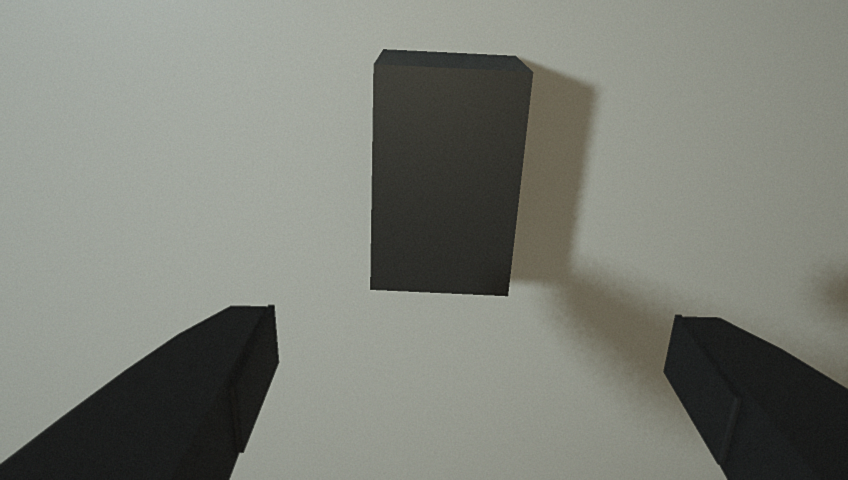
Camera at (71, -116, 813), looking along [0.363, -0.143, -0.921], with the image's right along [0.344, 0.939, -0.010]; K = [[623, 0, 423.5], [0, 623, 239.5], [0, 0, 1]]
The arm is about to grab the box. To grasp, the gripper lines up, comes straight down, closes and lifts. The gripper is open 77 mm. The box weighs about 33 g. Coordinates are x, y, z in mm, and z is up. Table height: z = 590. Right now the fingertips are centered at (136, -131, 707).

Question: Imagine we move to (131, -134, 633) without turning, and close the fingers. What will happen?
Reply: The fingers miss it, and close on air.

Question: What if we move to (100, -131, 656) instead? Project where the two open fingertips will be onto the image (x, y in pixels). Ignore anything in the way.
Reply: (262, 110) and (568, 118)
